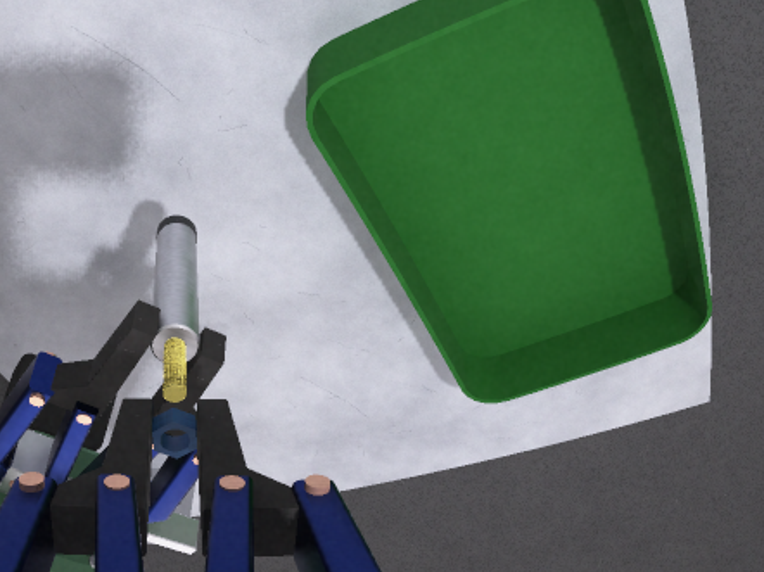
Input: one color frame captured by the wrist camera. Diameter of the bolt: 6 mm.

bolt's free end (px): (174, 393)
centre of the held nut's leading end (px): (175, 425)
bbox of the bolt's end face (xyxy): [162, 384, 186, 402]
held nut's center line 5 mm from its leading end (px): (174, 440)
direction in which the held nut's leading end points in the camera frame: [-0.04, -0.52, 0.85]
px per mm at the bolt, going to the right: 4.1
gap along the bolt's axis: 17 mm
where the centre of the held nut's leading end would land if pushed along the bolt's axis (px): (175, 380)
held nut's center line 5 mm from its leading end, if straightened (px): (174, 440)

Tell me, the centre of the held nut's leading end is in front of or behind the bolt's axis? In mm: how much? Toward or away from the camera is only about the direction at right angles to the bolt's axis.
4 mm in front

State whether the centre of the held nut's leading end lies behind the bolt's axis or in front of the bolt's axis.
in front

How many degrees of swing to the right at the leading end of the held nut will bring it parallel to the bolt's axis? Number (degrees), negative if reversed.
0
